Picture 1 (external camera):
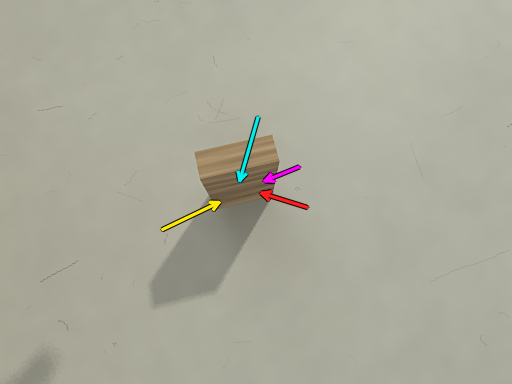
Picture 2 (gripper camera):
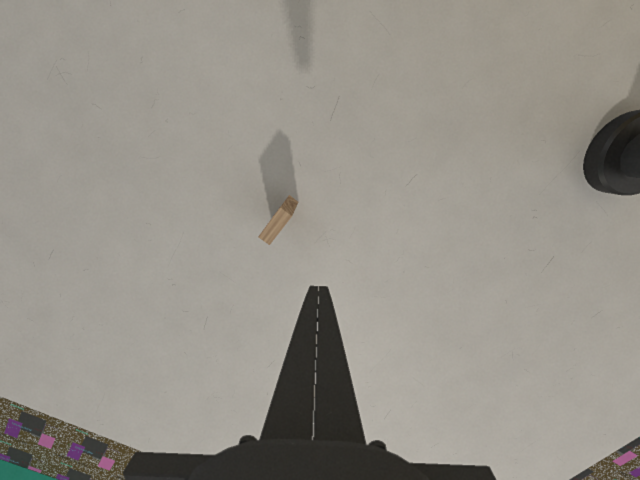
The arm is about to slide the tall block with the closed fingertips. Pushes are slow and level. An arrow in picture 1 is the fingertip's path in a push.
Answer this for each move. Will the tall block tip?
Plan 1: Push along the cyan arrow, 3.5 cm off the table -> Yes.
